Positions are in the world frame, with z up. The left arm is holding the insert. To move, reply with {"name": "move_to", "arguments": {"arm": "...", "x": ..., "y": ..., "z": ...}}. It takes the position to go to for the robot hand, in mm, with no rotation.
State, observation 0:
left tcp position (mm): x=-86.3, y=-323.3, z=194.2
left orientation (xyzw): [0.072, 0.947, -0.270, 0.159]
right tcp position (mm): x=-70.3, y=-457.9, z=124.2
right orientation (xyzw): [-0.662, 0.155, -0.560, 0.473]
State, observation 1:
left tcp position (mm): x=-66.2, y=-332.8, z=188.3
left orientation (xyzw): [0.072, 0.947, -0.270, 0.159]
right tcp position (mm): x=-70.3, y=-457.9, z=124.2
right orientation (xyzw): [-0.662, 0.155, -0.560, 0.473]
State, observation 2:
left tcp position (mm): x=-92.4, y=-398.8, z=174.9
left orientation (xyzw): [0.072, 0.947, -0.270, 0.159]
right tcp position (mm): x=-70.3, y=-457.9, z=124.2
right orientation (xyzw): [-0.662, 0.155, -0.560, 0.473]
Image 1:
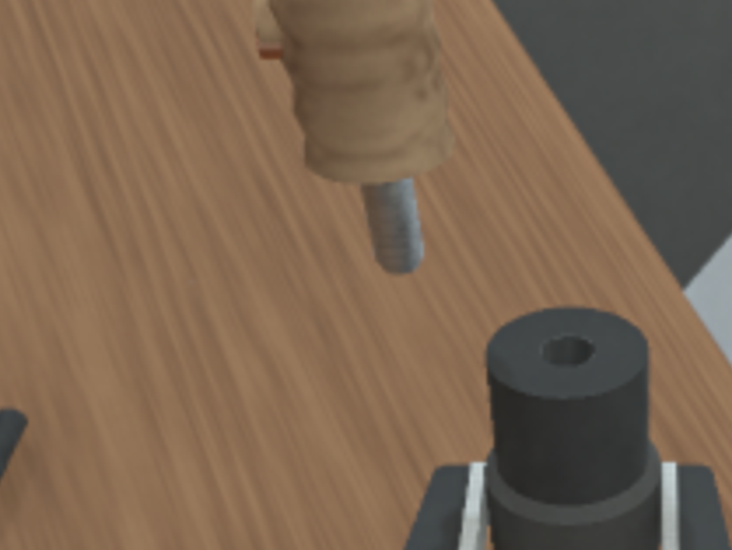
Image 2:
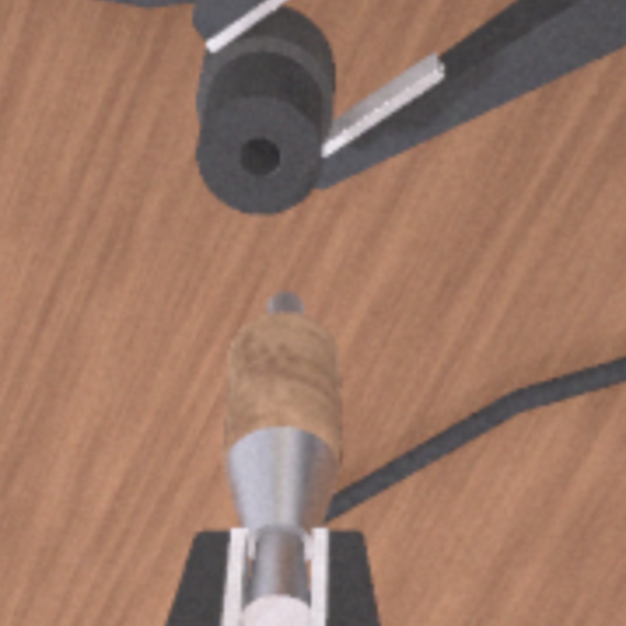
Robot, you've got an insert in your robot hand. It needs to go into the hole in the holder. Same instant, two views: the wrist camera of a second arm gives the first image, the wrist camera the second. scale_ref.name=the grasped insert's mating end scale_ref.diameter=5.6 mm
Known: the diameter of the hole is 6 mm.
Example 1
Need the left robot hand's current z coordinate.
174.9
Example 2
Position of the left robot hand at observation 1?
x=-66.2, y=-332.8, z=188.3
